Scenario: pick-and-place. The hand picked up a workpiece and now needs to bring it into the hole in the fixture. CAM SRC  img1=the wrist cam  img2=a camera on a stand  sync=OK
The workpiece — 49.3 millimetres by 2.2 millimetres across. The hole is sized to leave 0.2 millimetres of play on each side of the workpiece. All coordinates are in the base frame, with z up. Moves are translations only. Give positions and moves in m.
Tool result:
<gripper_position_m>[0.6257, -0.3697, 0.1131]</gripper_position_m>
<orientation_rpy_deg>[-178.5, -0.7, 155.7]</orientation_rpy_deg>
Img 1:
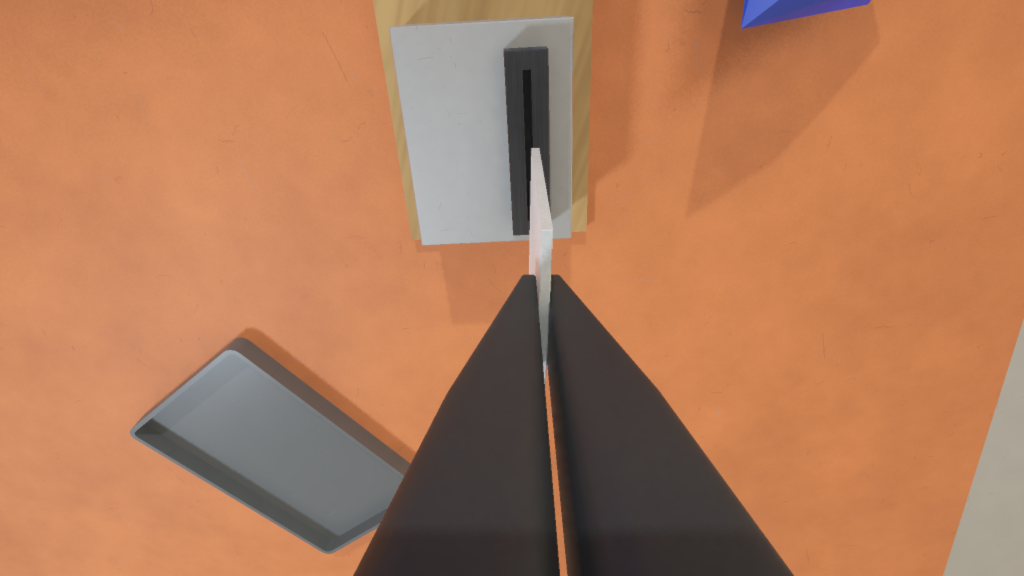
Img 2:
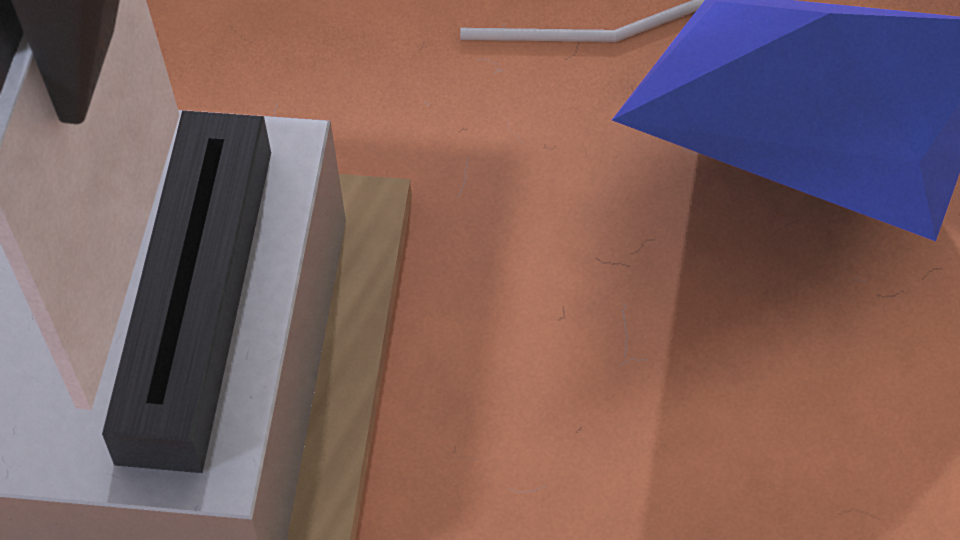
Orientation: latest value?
[-178.5, -0.7, 155.7]

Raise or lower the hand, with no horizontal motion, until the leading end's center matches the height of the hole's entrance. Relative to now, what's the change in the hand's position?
[0.0000, 0.0000, -0.0273]

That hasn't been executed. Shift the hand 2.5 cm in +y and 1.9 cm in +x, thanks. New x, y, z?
[0.6447, -0.3447, 0.1131]
